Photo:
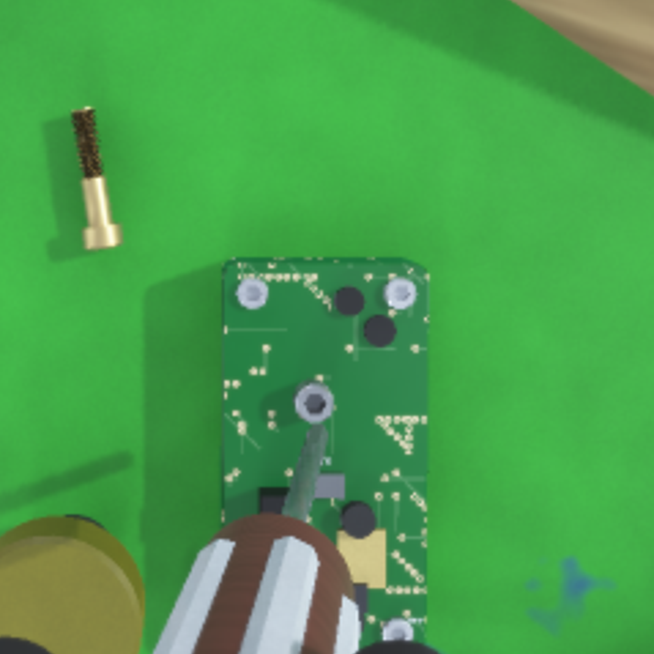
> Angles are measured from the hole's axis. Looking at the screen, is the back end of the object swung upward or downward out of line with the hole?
downward
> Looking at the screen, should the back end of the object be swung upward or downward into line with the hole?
upward
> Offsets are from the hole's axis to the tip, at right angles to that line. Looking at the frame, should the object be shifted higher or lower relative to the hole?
Higher
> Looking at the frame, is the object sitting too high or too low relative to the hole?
Too low
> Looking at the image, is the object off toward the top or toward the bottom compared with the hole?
It's off toward the bottom of the image.
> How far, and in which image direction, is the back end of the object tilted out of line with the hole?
12° to the left
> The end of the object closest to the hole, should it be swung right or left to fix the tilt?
It should be swung left.
